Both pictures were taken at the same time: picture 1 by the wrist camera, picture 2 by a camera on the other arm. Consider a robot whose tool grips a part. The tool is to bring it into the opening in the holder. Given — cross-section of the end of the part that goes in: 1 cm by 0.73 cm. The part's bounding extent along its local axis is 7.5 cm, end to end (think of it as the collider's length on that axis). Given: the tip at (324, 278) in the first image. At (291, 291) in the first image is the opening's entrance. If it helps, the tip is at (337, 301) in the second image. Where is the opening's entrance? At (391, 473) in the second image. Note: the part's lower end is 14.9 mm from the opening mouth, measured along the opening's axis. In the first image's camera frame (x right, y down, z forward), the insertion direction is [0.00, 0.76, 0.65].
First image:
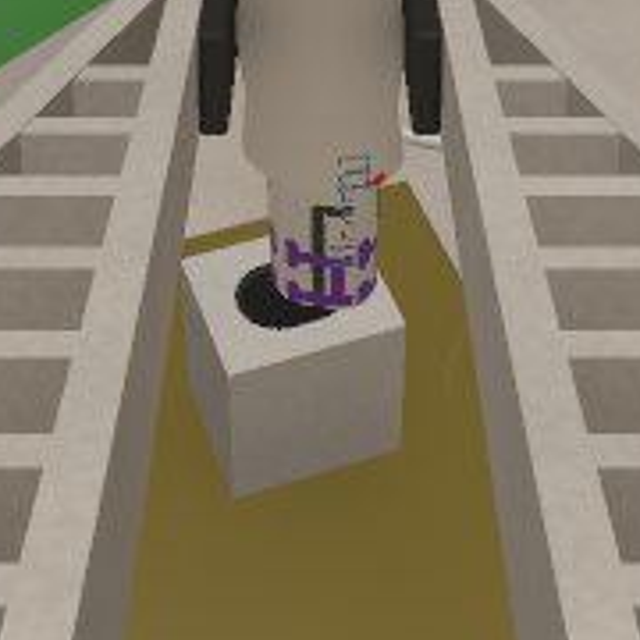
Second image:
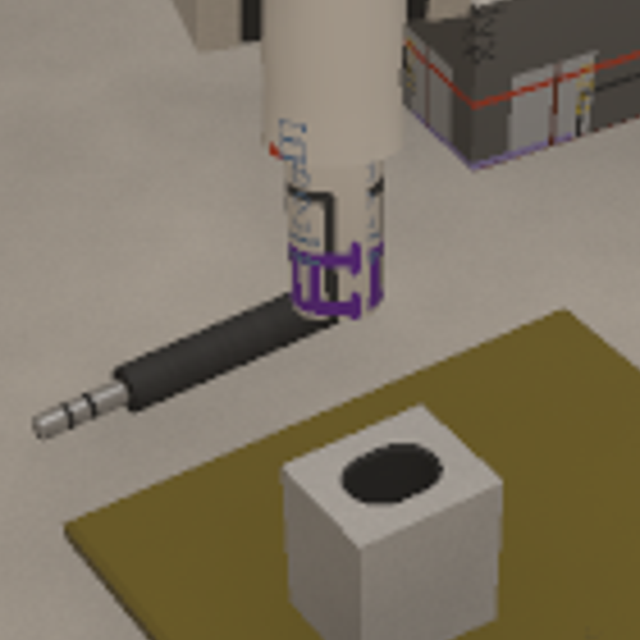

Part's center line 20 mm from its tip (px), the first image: (321, 131)
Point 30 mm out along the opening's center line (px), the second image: (391, 228)
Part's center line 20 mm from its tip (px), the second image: (332, 119)
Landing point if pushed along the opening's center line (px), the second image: (340, 415)
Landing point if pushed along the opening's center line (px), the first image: (323, 378)
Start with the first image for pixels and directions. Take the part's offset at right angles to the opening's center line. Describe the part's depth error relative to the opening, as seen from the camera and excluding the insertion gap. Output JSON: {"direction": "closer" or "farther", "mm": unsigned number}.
{"direction": "closer", "mm": 11.3}
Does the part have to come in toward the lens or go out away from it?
out
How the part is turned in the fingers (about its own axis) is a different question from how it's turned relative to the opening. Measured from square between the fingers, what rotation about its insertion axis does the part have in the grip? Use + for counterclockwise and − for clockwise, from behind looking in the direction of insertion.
-14°
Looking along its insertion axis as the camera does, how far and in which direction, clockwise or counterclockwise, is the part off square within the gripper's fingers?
It's 14° clockwise off square in the fingers.
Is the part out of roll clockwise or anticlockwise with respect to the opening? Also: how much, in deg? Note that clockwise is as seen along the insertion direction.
34 deg clockwise
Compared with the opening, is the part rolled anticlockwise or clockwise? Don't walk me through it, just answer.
Clockwise
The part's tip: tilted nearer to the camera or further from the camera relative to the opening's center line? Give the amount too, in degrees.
2 deg further
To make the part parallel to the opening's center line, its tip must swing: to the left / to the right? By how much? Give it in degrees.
1 deg left
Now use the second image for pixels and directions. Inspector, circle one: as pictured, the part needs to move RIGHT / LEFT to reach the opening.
Right
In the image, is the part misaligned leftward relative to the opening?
Yes
